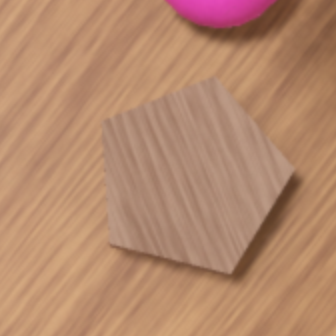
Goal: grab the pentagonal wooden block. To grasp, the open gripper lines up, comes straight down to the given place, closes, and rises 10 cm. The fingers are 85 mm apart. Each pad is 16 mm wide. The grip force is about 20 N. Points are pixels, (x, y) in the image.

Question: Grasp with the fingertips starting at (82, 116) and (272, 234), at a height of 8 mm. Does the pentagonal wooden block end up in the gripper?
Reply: Yes.
